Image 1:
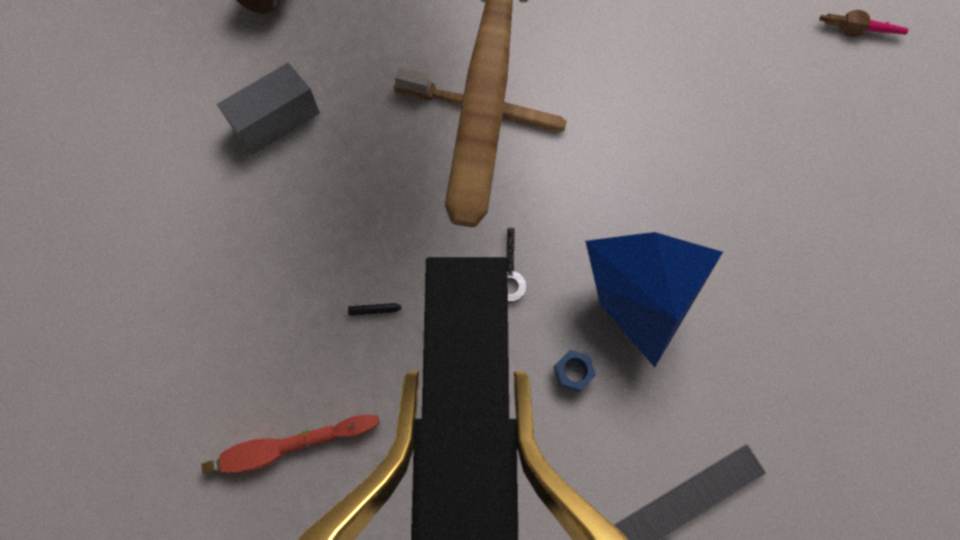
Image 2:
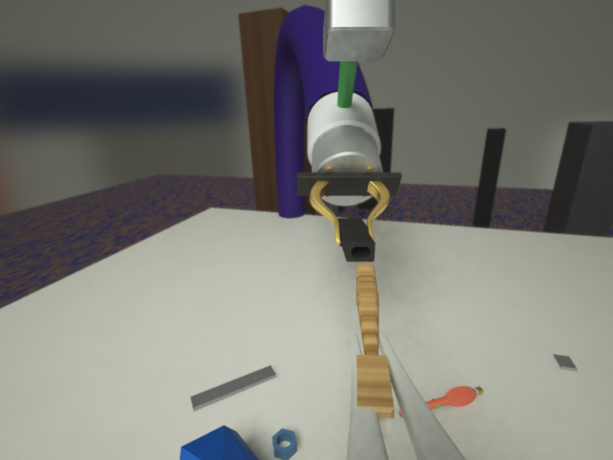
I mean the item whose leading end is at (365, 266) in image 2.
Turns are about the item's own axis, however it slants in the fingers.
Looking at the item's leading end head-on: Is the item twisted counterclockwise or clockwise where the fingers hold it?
clockwise

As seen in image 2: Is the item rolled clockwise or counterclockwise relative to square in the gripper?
counterclockwise

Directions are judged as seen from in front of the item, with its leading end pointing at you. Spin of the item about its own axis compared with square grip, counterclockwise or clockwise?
clockwise
